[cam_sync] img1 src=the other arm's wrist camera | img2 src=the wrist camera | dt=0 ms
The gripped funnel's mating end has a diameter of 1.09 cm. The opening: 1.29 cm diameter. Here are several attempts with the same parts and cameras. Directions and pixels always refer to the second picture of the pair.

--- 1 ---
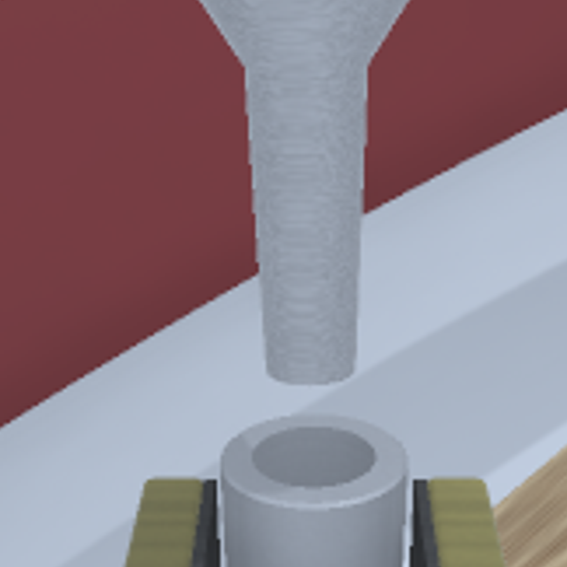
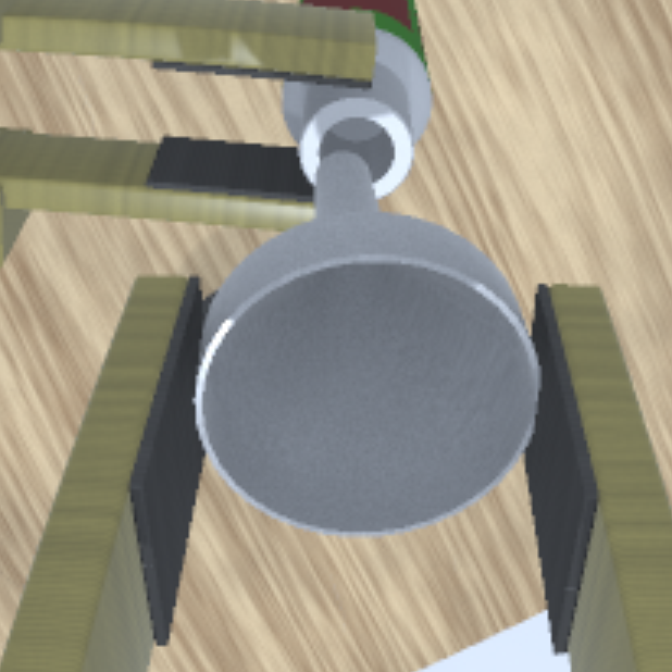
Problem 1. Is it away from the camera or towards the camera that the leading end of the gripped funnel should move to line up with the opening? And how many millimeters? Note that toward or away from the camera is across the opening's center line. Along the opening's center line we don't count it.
away, 0.5 mm
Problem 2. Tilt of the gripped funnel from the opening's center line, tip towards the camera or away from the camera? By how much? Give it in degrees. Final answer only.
away, 0.2°
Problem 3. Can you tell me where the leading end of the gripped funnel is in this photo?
(342, 176)

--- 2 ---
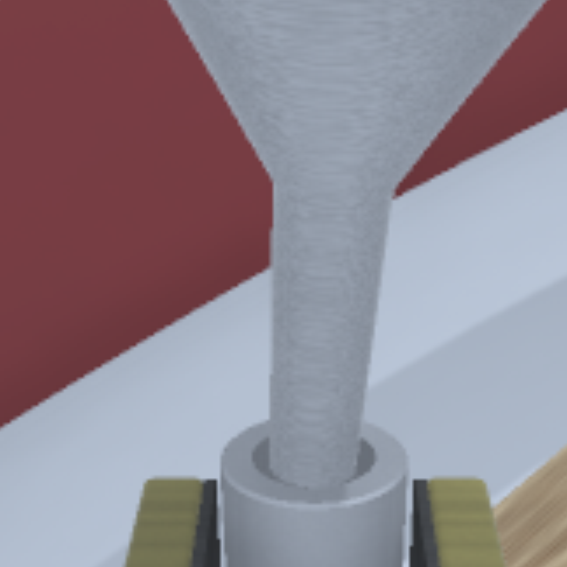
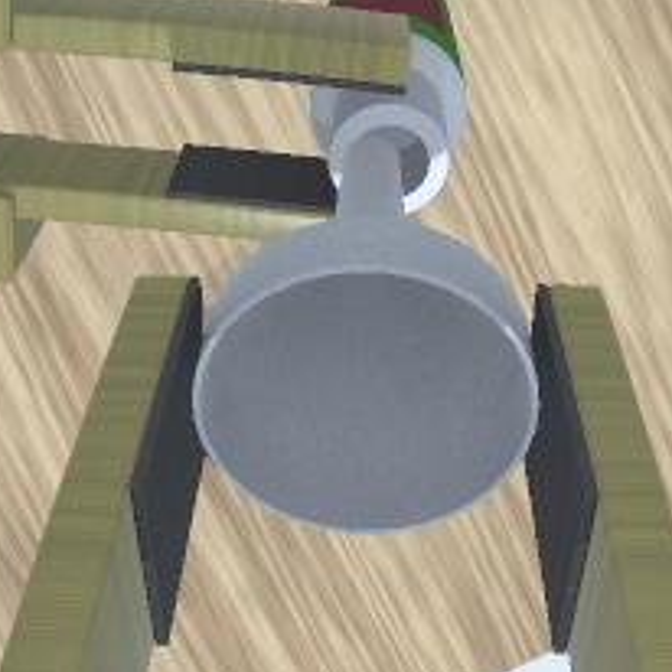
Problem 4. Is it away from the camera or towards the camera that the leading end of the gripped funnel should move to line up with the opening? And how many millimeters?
away, 0.5 mm
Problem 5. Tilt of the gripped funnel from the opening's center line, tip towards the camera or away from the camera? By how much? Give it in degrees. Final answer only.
towards, 3.9°
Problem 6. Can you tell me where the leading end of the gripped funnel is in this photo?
(371, 160)

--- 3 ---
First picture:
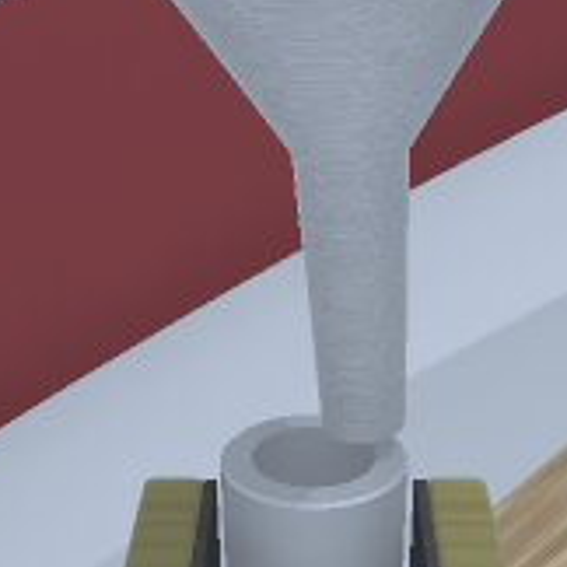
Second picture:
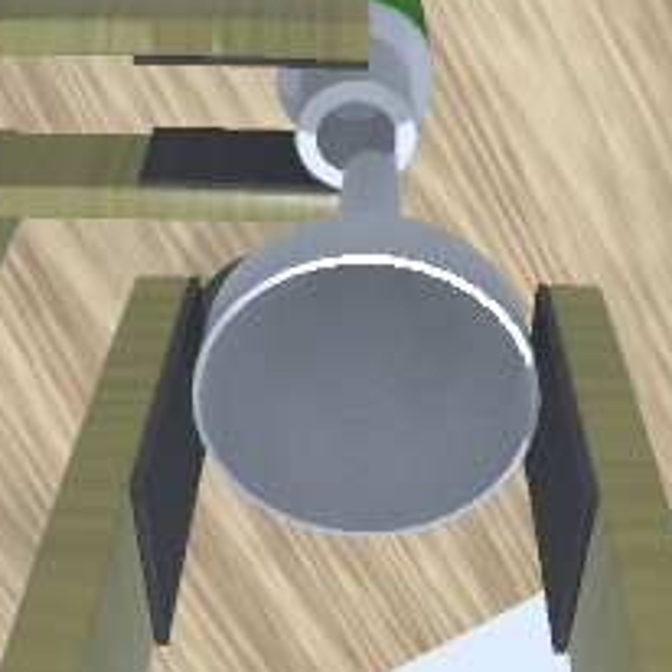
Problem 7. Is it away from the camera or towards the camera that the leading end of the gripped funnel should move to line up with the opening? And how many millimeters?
towards, 5.4 mm
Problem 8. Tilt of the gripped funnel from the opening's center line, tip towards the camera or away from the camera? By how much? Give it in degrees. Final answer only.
away, 3.5°
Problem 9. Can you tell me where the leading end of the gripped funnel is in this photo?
(371, 175)

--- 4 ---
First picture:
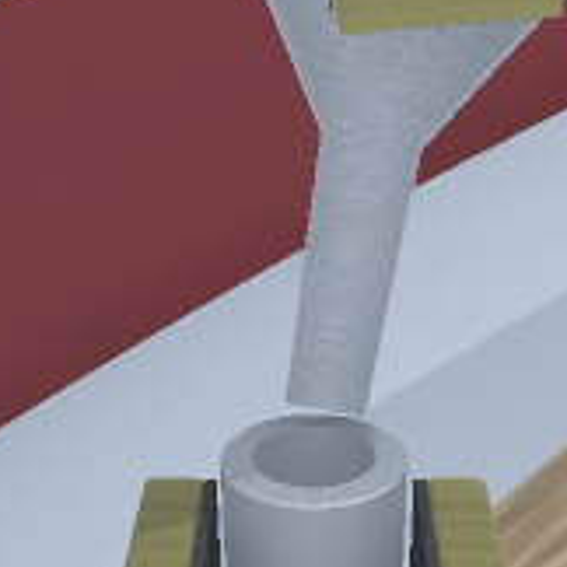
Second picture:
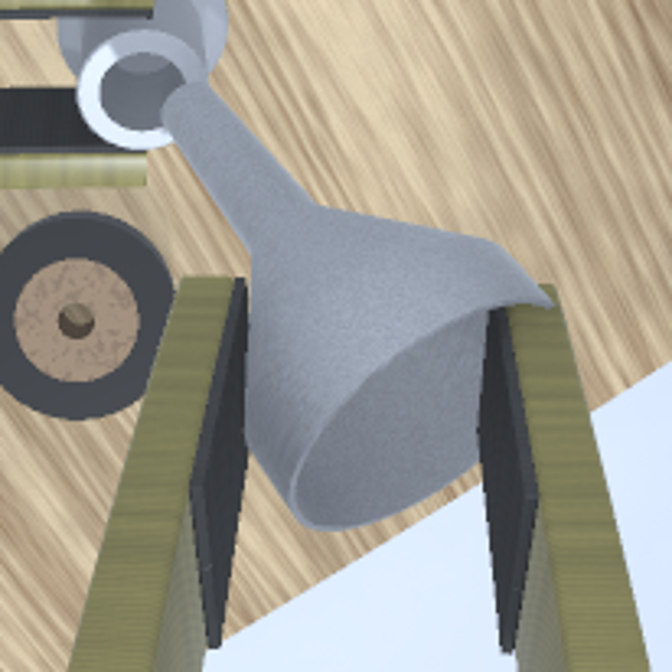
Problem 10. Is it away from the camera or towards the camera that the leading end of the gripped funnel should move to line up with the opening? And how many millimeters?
towards, 1.8 mm
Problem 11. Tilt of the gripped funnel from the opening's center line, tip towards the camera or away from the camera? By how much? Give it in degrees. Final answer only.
towards, 13.1°
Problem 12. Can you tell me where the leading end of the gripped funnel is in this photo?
(188, 106)

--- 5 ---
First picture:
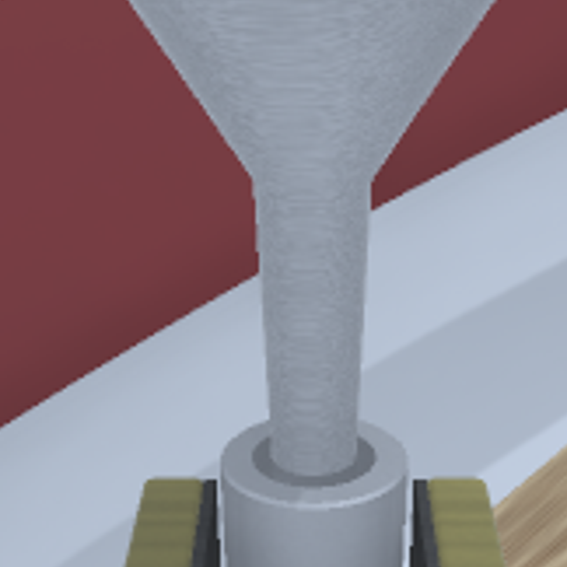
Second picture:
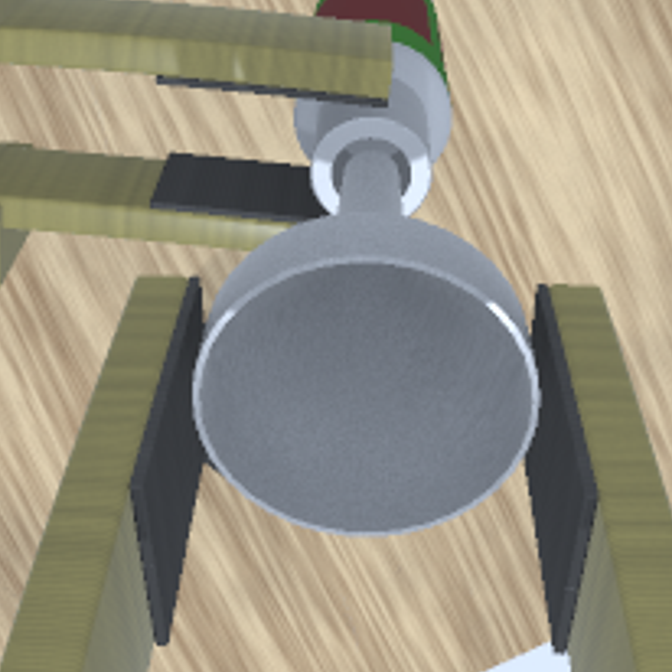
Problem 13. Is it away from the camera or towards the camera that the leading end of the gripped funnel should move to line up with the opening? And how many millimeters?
0.0 mm
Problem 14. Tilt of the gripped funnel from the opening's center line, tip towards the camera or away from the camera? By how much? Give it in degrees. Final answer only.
0.0°
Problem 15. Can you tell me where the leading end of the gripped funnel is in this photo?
(371, 175)
